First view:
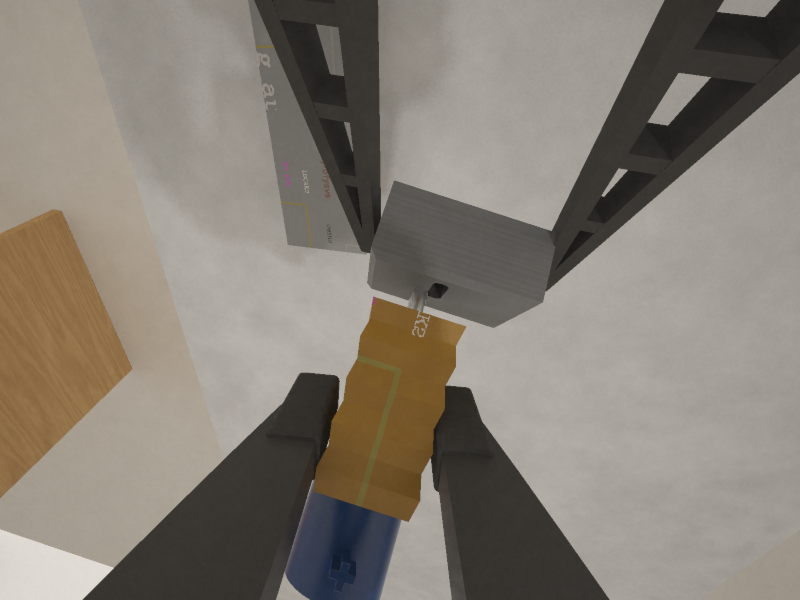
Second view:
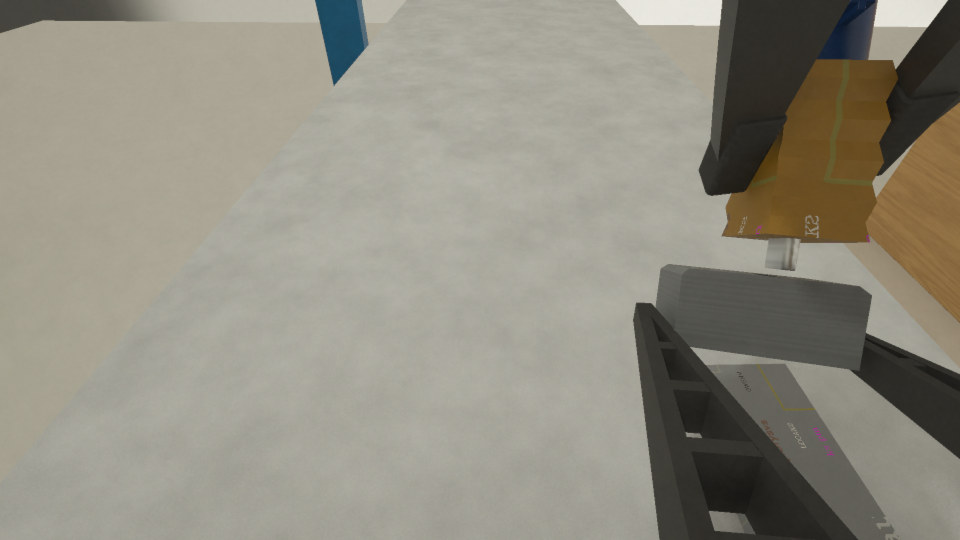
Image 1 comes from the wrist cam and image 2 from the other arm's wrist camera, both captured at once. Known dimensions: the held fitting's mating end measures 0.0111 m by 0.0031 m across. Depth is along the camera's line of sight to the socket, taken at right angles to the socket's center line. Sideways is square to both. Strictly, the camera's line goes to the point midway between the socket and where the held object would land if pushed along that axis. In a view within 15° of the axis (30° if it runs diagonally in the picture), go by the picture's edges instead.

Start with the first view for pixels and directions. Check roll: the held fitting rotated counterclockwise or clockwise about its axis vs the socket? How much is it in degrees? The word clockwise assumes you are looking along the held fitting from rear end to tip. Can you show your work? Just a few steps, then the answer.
Across its tip, its midline runs from [412, 293] to [424, 297]
Matched to the socket, that would run from [412, 293] to [424, 297]
So it's rolled about 0°
Answer: 0 degrees

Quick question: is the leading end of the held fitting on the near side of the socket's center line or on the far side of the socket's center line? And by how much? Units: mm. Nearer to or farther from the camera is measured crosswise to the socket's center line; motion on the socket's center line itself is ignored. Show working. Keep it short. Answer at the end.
The first view: tip at [418, 295], socket at [436, 291]
The second view: tip at [779, 269], socket at [765, 275]
Let g be the gap along the axis, d the offset away from the first view's camera, and s the offset to the right in the first view
s ≈ -3.6 mm
In the first view it looks 2.0 mm out along the axis: 0.95 g + 0.3 d + 0.01 s = 2.0
In the second view it looks 2.5 mm across the axis (right is positive): -0.44 d - 0.9 s = 2.5
Solving: g = 1.6 mm, d = 1.7 mm
Answer: Far side, 1.7 mm

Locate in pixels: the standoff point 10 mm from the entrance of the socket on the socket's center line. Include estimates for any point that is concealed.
[424, 333]

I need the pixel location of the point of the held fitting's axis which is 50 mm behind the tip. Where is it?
[347, 530]

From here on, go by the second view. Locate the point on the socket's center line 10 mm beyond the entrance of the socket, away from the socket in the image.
[771, 232]

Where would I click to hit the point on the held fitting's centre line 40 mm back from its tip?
[806, 94]

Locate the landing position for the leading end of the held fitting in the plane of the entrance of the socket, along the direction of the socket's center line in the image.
[778, 276]

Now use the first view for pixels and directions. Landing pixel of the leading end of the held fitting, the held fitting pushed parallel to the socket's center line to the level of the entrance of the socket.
[420, 288]

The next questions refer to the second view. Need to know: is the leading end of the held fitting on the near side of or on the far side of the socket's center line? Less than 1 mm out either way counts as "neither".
Far side
